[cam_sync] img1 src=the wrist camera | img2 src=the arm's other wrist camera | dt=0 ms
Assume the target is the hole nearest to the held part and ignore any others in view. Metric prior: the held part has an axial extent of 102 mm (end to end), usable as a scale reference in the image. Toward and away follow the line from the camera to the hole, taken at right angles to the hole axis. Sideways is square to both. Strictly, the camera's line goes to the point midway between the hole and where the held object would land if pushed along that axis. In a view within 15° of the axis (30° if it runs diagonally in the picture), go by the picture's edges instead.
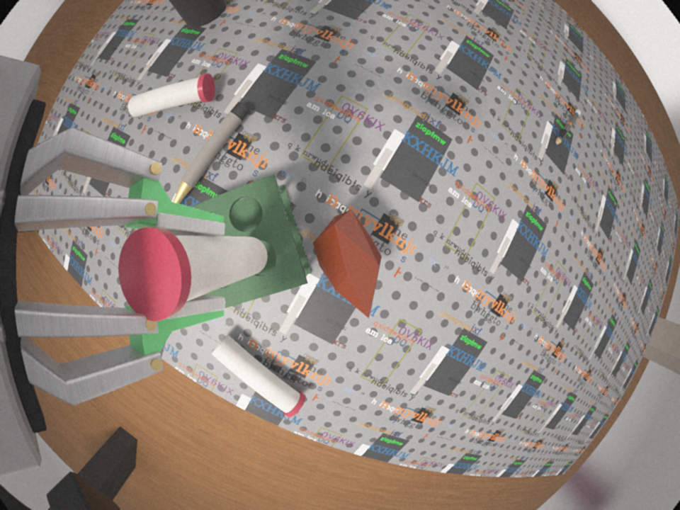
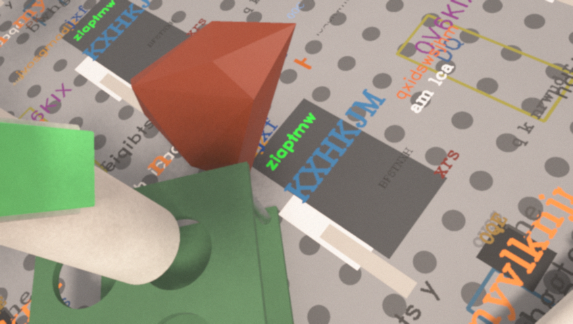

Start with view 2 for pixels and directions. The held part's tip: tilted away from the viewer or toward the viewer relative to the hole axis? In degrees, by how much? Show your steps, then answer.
If it were straight, the held part would be seen about 33° from end-on
It's seen about 35° from end-on
Its rear end leans 35 - 33 = 2° away from the viewer, so its tip points toward the viewer
=> toward, 2°
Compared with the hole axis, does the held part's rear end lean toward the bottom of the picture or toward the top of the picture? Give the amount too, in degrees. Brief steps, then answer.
Tip at [144, 244]
20 mm back along its center line: [108, 227]
If it were straight, that would be at [112, 223]
The difference has a component of 5.7 px toward the bottom of the picture
At about 3.61 px/mm, that's 5.7 / 3.61 = 1.6 mm
Its rear end leans asin(1.6 / 20) = 5° that way, so its tip points toward the top of the picture
=> down, 5°
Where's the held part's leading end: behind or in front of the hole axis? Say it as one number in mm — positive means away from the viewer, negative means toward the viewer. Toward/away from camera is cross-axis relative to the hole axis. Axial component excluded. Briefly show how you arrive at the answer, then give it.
View 2: tip at [144, 244], hole at [175, 251]
View 1: tip at [249, 255], hole at [259, 258]
Let g be the gap along the axis, d the offset away from view 2's camera, and s the offset downward in view 2
s ≈ 3.5 mm
In view 2 it looks 9.6 mm out along the axis: 0.5 g + 0.86 d - 0.02 s = 9.6
In view 1 it looks 5.2 mm out along the axis: 0.29 g - 0.69 d + 0.66 s = 5.2
Solving: g = 15.4 mm, d = 2.3 mm
=> 2.3
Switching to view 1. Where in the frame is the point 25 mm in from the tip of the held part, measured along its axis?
[235, 258]
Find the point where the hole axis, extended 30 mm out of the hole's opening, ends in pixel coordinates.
[246, 263]
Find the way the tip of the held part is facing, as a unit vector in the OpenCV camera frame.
[0.02, -0.08, 1.00]
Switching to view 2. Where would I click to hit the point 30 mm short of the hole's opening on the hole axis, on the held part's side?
[133, 223]
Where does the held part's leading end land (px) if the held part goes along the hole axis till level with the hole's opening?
[165, 257]
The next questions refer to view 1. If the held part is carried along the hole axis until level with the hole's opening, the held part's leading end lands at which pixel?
[255, 253]
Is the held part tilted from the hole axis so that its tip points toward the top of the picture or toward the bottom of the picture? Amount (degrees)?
down, 4°
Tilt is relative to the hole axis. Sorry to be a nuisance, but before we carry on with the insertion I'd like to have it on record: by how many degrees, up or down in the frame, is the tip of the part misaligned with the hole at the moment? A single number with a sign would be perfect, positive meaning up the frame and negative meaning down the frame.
-4°
